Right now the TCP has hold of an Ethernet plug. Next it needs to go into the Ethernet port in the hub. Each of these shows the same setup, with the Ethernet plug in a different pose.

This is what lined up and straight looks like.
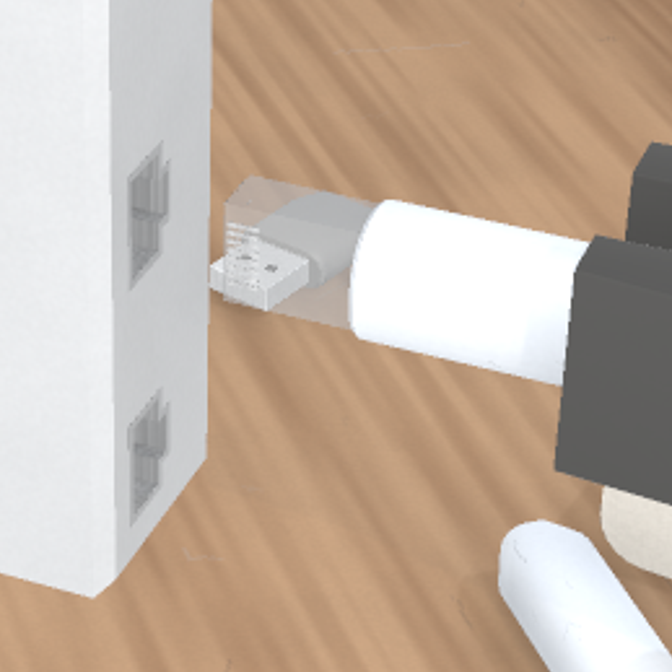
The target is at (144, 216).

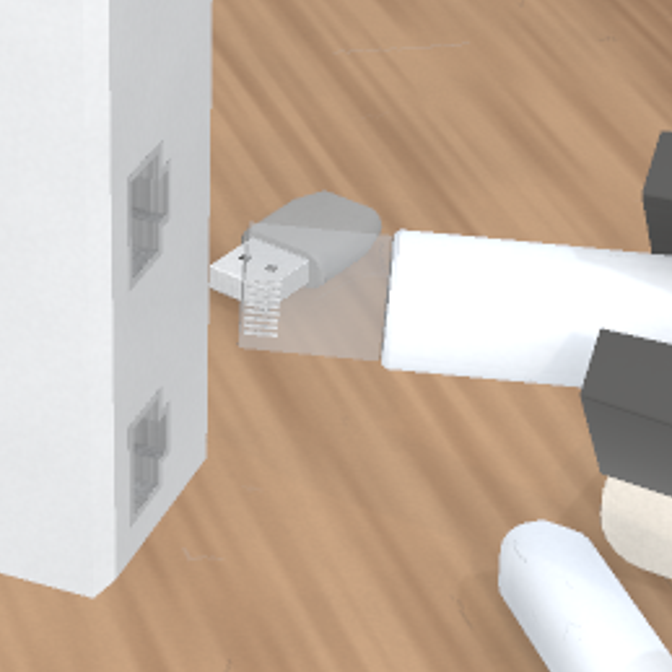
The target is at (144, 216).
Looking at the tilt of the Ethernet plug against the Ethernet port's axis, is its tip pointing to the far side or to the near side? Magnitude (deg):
17° to the near side
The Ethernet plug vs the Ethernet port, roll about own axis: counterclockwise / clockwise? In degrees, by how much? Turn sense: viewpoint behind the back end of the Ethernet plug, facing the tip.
10° counterclockwise
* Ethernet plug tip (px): (243, 285)
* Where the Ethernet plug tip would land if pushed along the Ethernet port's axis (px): (130, 259)

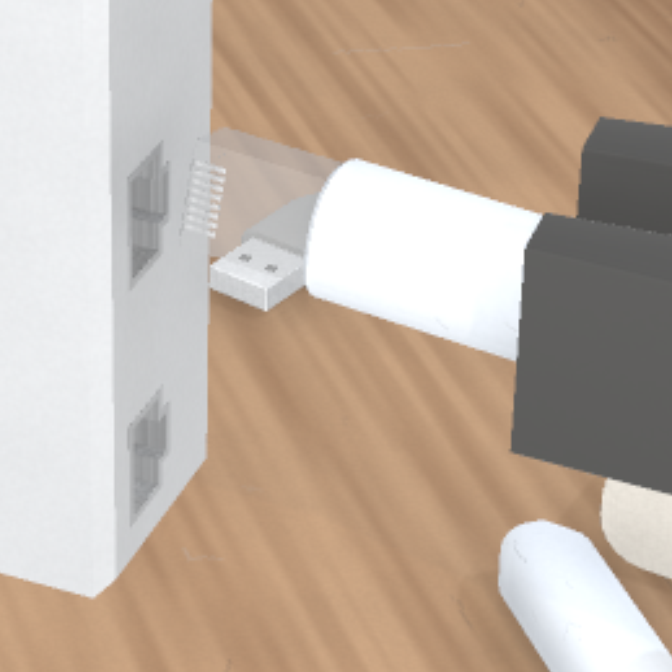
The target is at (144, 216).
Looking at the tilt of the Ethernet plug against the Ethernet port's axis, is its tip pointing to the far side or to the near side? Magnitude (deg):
2° to the far side
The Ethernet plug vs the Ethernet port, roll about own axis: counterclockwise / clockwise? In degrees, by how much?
13° clockwise
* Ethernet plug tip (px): (199, 185)
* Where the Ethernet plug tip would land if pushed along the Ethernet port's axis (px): (148, 173)

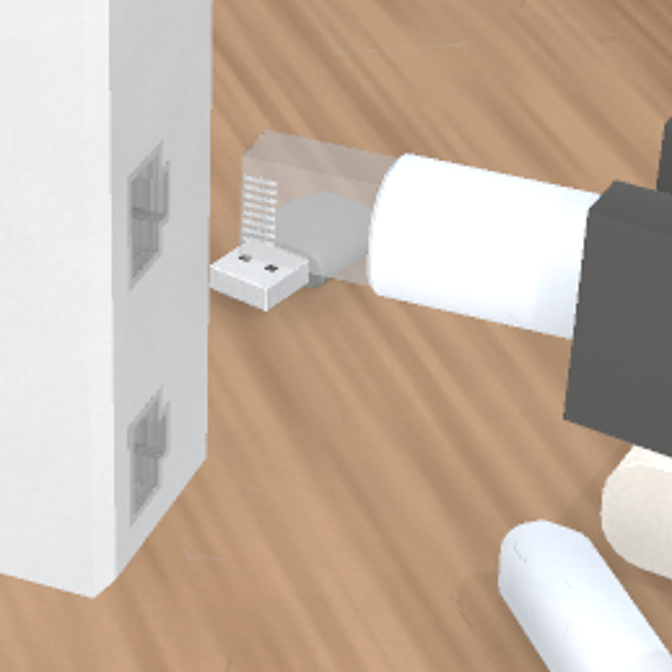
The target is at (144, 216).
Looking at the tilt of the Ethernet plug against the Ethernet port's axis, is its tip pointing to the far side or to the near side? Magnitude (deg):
0°
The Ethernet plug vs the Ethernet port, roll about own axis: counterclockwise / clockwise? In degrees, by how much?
2° clockwise
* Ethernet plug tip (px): (251, 192)
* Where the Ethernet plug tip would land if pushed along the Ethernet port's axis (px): (145, 169)

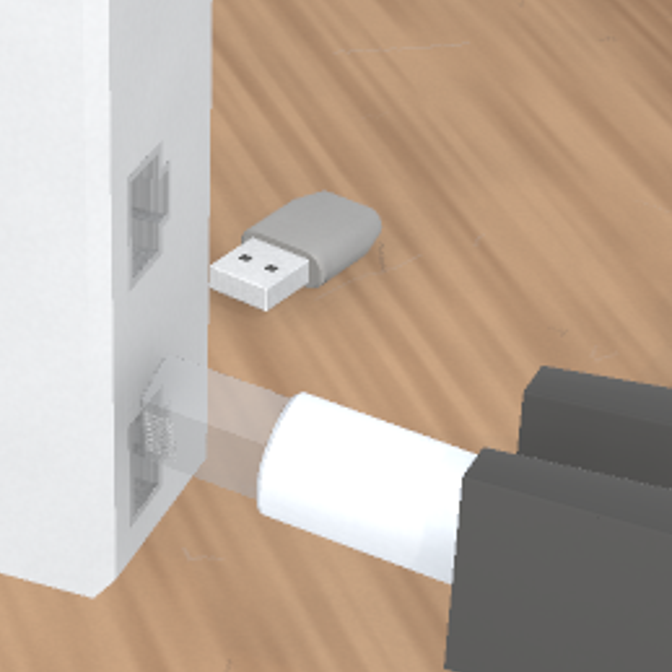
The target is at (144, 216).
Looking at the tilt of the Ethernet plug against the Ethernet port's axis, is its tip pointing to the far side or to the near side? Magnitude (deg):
4° to the near side
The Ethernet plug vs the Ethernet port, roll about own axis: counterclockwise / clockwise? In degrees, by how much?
21° counterclockwise
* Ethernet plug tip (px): (153, 406)
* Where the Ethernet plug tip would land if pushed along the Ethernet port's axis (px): (145, 404)

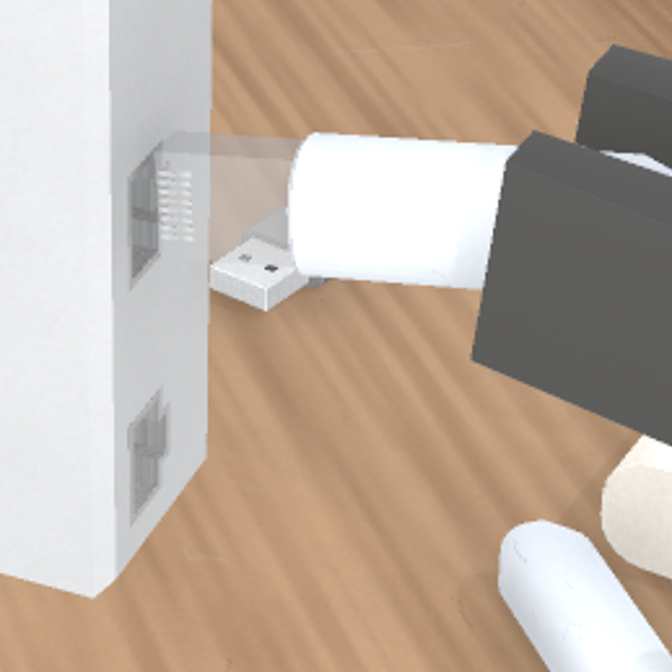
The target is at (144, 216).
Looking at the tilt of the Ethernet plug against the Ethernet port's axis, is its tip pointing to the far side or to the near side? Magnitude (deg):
2° to the near side
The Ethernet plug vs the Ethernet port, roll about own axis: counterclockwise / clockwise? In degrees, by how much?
8° clockwise
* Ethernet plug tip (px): (165, 193)
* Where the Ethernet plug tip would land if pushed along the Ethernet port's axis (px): (144, 189)

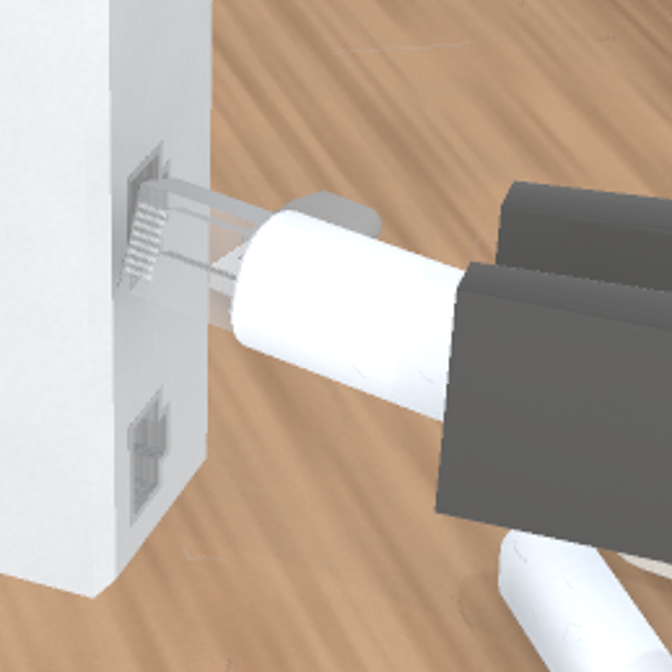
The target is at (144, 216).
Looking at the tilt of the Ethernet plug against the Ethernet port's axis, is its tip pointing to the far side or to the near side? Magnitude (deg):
9° to the far side
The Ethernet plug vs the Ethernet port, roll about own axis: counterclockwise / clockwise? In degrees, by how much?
20° clockwise
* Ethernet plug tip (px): (145, 232)
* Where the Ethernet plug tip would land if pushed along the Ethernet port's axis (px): (135, 229)

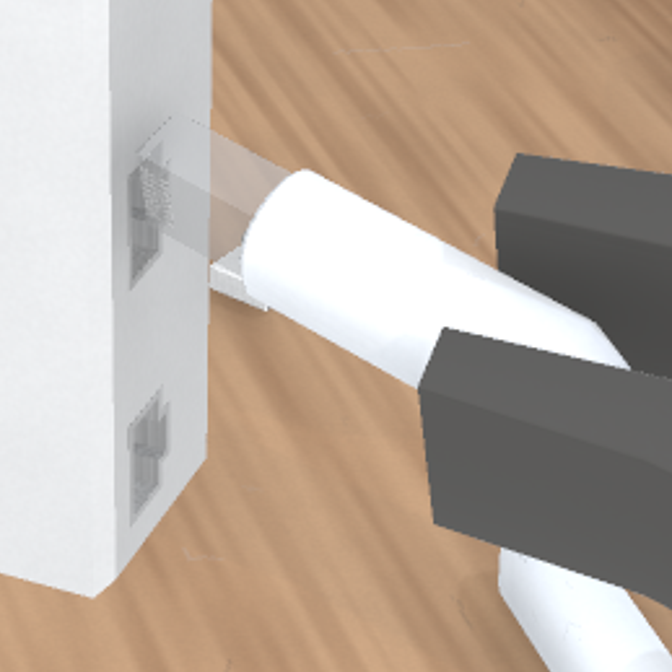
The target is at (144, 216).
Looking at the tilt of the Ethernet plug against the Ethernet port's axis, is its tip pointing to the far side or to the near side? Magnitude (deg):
6° to the far side
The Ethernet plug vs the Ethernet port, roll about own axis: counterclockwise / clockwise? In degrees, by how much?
21° counterclockwise
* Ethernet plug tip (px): (159, 167)
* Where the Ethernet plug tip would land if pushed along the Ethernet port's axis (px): (143, 164)
